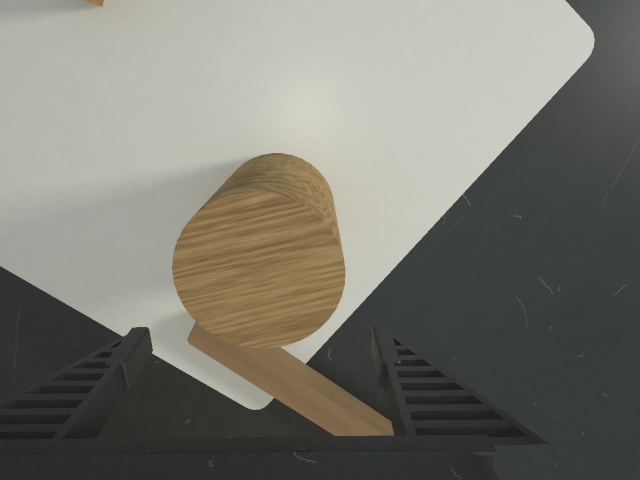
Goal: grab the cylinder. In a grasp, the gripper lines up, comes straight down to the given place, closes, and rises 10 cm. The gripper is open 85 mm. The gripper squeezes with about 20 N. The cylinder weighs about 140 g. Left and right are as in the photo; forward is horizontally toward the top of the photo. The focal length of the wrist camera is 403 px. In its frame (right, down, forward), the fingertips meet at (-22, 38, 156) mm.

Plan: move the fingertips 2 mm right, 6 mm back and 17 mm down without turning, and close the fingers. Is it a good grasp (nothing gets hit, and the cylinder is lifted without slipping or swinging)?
No.
